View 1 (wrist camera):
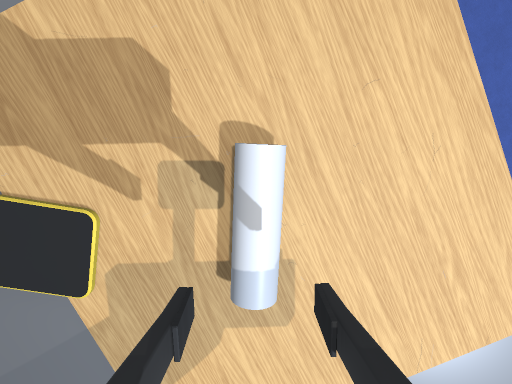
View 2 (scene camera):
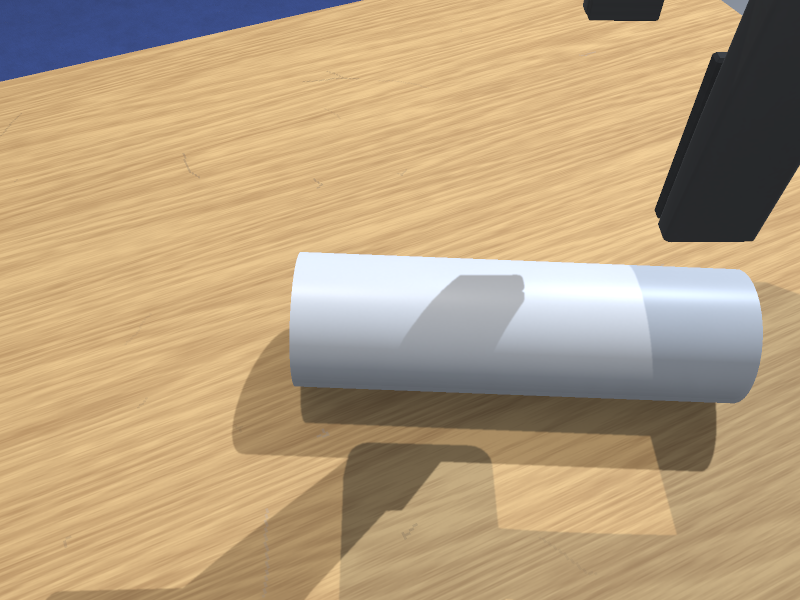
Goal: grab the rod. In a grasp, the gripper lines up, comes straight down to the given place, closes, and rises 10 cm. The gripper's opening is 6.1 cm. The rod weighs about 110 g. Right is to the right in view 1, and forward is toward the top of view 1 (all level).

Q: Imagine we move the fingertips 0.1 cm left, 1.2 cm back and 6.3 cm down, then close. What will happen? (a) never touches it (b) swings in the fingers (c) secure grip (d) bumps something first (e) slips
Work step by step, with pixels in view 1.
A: Open fingertips: (209, 269) and (293, 267)
Their height above the table: 3.2 cm
Way in: clear.
The fingers overlap it by 0.5 cm from their tips.
They meet a corner or a slope.
That's too steep for friction to hold.
Answer: e

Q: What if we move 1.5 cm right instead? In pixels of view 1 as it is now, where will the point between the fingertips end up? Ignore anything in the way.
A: (283, 299)

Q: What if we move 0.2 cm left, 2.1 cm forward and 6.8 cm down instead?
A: (250, 222)

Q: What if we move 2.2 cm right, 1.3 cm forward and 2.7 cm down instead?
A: (290, 255)

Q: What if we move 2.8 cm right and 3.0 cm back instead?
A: (306, 351)
